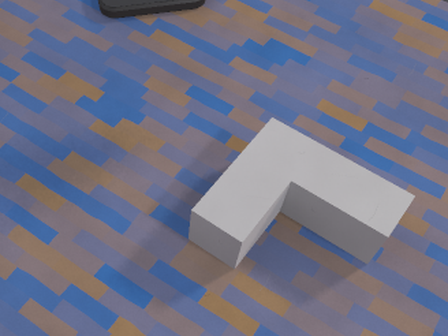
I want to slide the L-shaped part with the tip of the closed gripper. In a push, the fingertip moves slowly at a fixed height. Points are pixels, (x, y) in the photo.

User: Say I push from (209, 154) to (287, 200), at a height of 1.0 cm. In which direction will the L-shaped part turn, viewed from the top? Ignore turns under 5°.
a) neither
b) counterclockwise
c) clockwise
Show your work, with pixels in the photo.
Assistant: In the photo, it goes mostly right.
The center of mass is at (291, 197).
The push's line passes through the center of mass.
Pushing right, through the center of mass, slides it with almost no turn.
Answer: a
